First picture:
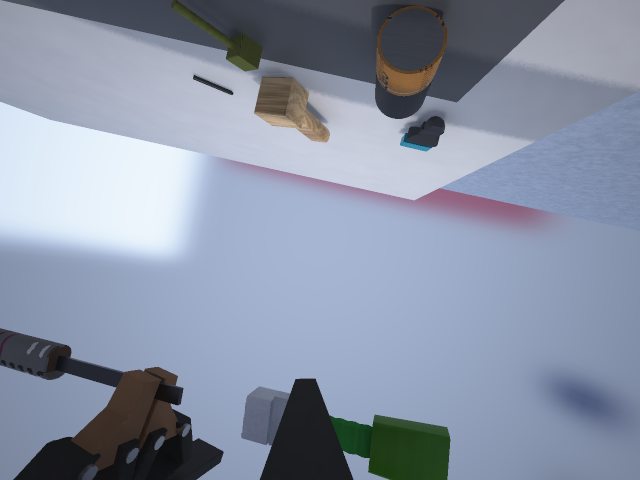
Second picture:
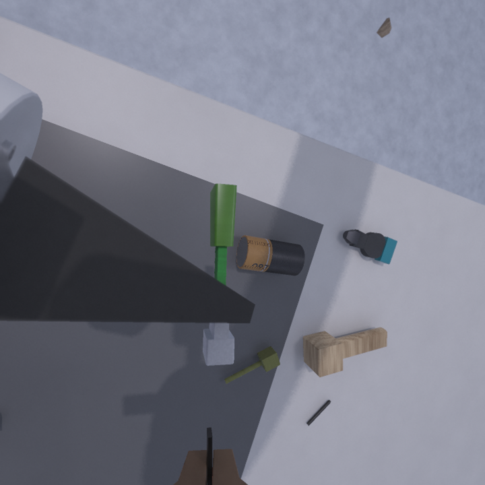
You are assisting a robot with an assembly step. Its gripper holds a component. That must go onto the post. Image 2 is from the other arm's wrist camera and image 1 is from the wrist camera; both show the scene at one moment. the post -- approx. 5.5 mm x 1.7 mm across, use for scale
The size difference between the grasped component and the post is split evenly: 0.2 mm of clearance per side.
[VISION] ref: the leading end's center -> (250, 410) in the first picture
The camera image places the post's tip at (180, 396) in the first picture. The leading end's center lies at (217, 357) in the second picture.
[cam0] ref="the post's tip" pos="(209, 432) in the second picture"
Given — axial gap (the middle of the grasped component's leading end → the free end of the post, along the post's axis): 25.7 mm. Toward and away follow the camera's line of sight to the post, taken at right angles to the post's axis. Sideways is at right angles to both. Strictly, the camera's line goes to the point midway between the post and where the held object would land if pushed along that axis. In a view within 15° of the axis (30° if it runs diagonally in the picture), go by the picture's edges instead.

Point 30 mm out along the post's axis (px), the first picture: (257, 418)
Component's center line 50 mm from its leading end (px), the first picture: (406, 451)
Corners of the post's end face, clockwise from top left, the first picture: (180, 389), (183, 387), (180, 404), (177, 405)
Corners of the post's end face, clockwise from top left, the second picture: (206, 427), (211, 427), (212, 437), (207, 437)
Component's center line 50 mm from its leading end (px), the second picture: (221, 218)
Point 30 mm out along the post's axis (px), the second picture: (209, 346)
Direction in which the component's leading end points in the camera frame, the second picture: [-0.03, 1.00, -0.04]
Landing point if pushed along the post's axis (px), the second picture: (218, 430)
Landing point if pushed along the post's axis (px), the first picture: (186, 393)
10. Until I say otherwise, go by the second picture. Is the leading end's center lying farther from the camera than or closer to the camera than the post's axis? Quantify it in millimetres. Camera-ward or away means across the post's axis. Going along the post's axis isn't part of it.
Farther, 0.4 mm
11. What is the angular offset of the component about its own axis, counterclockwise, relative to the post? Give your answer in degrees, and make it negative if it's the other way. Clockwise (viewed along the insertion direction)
3
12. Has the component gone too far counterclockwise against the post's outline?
Yes
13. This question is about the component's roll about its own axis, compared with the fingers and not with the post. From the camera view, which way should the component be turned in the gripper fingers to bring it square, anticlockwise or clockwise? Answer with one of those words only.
anticlockwise
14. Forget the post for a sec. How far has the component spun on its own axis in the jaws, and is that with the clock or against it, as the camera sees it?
23 degrees with the clock
